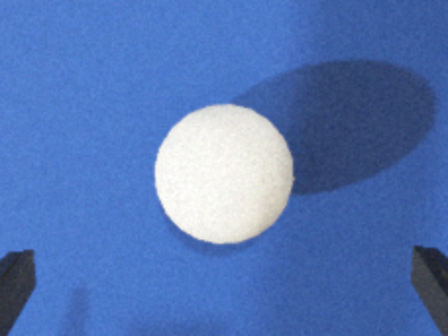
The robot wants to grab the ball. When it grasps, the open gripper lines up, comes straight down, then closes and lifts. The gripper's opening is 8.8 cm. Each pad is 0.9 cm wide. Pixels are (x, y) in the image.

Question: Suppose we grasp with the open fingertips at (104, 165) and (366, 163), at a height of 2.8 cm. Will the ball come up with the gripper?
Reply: Yes.
